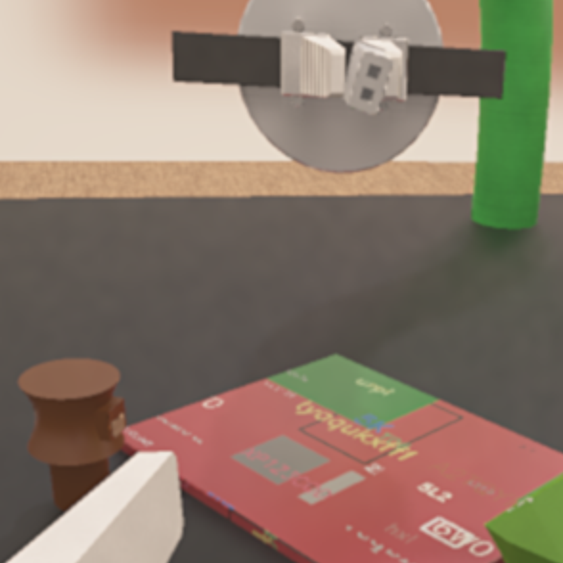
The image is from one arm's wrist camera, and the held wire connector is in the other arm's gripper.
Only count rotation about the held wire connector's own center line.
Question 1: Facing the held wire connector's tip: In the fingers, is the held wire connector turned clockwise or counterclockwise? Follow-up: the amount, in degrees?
clockwise, 14.9°
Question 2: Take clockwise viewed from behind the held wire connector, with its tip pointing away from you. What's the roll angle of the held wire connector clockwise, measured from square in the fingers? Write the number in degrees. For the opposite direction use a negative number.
-14.9
